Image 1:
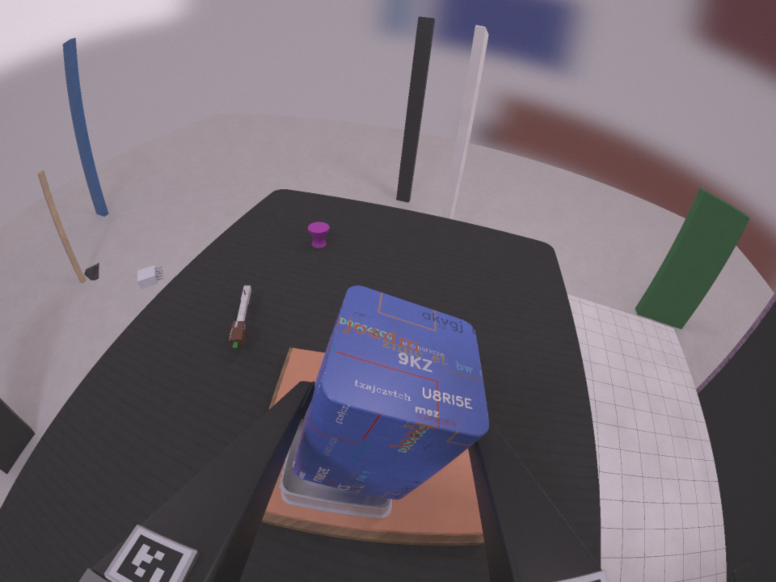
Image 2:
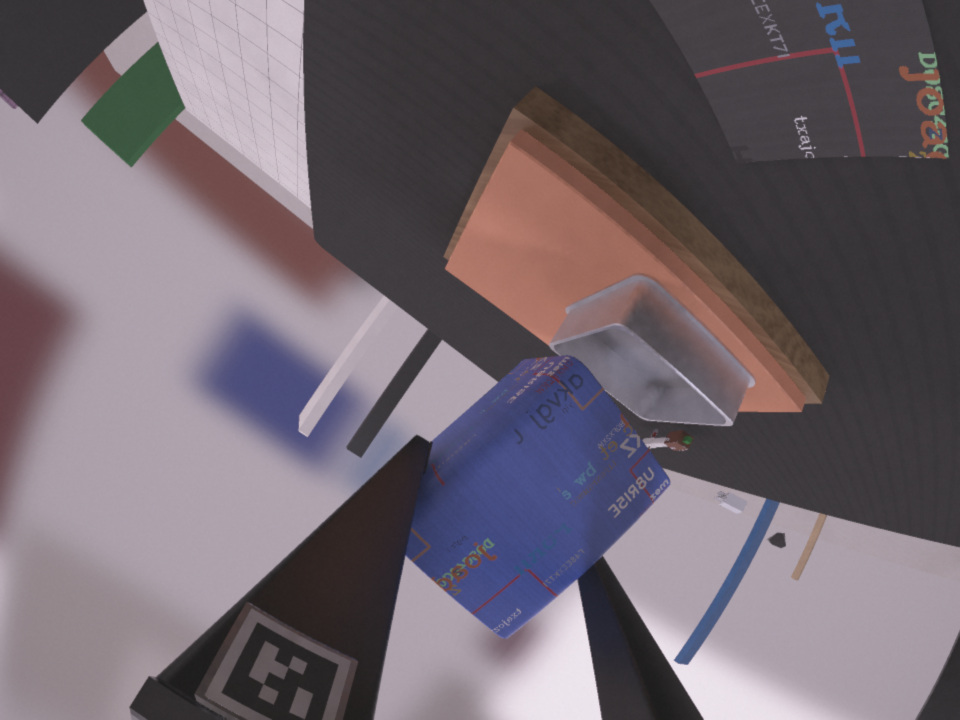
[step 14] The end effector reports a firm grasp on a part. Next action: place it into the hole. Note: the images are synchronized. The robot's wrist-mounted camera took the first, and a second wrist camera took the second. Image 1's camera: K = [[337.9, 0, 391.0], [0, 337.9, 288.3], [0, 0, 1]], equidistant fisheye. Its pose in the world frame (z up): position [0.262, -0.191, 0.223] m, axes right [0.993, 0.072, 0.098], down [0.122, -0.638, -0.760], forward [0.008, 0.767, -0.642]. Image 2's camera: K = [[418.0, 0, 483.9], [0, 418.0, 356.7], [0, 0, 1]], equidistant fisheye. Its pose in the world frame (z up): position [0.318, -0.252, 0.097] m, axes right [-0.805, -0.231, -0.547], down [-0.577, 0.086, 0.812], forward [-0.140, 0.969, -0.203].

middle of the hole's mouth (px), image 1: (341, 452)
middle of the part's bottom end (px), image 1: (357, 440)
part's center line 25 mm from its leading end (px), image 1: (372, 417)
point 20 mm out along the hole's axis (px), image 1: (339, 438)
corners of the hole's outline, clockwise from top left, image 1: (302, 402), (395, 415), (388, 507), (280, 490)
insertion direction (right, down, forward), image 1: [-0.10, 0.76, 0.64]
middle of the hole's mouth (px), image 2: (635, 382)
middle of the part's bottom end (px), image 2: (591, 417)
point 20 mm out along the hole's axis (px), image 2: (609, 429)
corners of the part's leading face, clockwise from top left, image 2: (520, 359), (577, 353), (677, 488), (599, 457)
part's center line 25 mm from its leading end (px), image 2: (540, 466)
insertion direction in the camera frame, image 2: [0.55, -0.81, 0.20]
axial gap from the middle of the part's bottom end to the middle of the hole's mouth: 20.4 mm
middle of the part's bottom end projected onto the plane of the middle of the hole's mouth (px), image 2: (618, 369)
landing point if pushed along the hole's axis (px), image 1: (356, 454)
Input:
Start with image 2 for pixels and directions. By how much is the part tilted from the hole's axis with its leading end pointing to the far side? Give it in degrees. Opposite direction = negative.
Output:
3
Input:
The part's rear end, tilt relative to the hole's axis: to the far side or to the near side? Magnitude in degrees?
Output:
3° to the near side
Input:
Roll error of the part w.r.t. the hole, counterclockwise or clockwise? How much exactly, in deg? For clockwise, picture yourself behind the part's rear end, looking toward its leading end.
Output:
1° clockwise
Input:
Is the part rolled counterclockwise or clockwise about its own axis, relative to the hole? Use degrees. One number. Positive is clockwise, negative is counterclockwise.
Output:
1
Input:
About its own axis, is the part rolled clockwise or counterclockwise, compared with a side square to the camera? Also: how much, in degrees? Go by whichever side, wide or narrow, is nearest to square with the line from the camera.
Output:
22° clockwise
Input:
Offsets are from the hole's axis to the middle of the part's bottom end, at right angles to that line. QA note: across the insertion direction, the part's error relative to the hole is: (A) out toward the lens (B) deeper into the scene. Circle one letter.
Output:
A
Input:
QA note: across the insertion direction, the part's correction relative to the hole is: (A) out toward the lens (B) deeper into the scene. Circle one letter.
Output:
B
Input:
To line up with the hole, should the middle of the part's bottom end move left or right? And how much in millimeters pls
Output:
7.7 mm right
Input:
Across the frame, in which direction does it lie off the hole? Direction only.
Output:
left
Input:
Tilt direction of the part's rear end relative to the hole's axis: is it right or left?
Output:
left
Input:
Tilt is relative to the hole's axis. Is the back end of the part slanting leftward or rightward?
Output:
It slants leftward.
